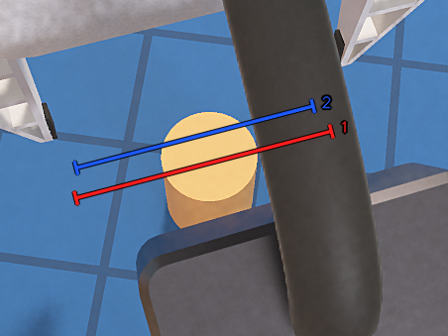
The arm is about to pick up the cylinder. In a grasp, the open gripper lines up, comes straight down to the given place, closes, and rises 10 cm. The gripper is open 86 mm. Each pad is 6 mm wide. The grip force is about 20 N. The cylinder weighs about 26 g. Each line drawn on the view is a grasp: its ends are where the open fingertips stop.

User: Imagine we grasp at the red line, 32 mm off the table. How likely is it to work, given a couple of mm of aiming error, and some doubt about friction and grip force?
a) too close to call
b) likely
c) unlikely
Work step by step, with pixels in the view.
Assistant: Open fingertips: [75, 198] and [331, 131]
Way in: clear.
The fingers overlap it by 8 mm from their tips.
Width at the pads: 29 mm
Once gripped, the pads press on it head-on.
Weight: about 26 g
Center of mass: [209, 178], 1 mm horizontally from the middle of where it's gripped
The pads can hold that.
Answer: b
